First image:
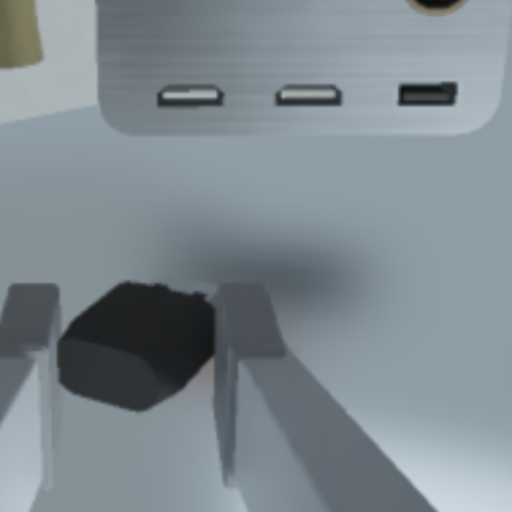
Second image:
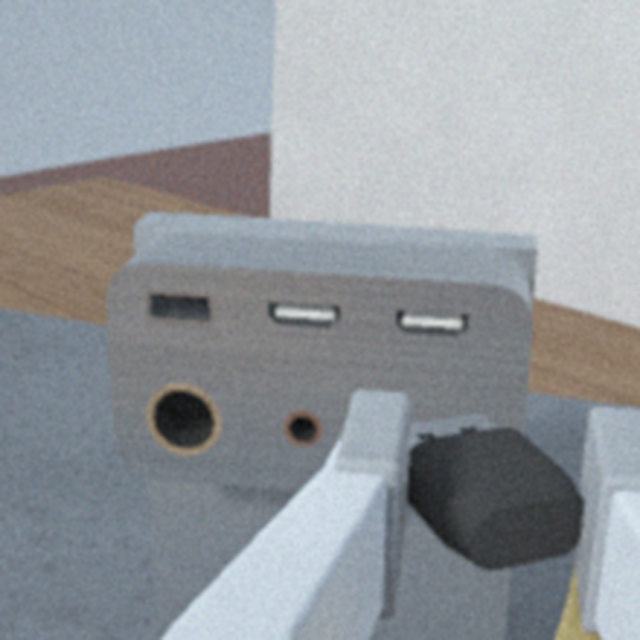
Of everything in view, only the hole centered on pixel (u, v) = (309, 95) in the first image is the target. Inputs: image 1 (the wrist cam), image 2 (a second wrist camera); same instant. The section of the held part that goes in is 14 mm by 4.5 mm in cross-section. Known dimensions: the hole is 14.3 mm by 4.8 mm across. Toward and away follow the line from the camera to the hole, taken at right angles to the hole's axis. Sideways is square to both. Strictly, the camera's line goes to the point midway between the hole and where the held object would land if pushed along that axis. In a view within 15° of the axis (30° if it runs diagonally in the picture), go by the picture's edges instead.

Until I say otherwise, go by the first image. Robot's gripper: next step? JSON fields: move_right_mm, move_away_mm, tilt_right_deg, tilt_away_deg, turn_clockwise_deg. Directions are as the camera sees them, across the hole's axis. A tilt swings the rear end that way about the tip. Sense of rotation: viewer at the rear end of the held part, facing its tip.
{"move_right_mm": 30.3, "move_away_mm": 0.0, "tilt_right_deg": 25, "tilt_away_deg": 11, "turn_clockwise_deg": 0}
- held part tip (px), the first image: (192, 293)
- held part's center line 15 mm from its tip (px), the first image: (146, 335)
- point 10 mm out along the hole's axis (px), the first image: (317, 107)
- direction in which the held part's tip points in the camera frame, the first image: [0.46, -0.31, 0.83]
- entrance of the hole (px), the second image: (303, 315)
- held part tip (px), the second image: (432, 434)
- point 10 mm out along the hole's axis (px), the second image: (295, 332)
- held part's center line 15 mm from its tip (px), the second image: (484, 486)
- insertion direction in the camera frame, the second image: [0.00, -0.33, 0.95]
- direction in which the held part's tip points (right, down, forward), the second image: [-0.46, -0.33, 0.82]
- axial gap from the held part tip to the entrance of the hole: 73 mm
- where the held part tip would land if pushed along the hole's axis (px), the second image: (451, 273)
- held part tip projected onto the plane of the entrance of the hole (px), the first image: (175, 142)
